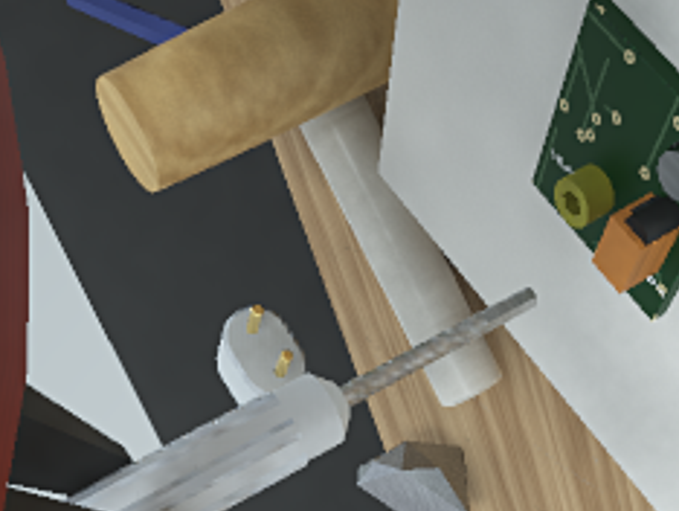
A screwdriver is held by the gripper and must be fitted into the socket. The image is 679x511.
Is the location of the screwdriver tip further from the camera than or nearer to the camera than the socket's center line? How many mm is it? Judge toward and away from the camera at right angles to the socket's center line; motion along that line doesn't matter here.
7.8 mm further
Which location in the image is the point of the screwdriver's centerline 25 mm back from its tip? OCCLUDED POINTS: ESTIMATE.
[405, 364]
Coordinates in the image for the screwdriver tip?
[532, 296]
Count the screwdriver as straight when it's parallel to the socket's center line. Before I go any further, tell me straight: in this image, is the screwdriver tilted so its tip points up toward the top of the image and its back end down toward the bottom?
No
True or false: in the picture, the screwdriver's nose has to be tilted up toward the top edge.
True
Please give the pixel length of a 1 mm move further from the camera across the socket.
3.6
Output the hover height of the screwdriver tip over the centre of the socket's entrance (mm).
9.1
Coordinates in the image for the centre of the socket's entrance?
[571, 203]
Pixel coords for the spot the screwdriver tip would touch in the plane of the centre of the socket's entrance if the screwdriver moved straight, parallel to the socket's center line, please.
[574, 271]
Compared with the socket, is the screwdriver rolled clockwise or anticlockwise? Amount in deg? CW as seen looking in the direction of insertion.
Can't tell exactly from this view: probably between 47° clockwise and 5° anticlockwise. I'd look again from closer, or from another side.
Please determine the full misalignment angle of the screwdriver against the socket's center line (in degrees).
3
